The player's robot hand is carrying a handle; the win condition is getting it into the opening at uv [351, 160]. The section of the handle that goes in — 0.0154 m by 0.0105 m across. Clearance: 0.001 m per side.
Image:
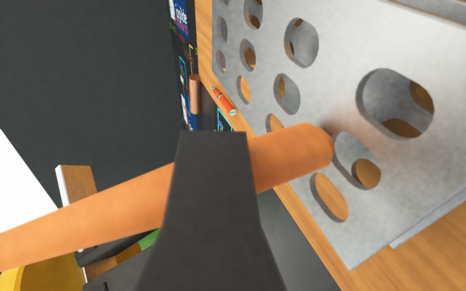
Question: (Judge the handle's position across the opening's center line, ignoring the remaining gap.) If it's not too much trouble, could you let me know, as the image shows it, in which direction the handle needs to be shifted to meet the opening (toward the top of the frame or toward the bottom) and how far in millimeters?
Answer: Toward the bottom of the frame, 7.4 mm
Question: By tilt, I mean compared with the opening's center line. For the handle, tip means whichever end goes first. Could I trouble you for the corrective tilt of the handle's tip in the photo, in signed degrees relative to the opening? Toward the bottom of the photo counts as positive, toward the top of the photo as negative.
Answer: +3°
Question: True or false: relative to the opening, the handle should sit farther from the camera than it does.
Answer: False
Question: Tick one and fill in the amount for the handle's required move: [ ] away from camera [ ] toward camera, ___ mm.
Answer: Toward camera, 7.4 mm
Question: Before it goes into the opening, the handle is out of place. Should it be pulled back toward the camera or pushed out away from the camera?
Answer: Pulled back
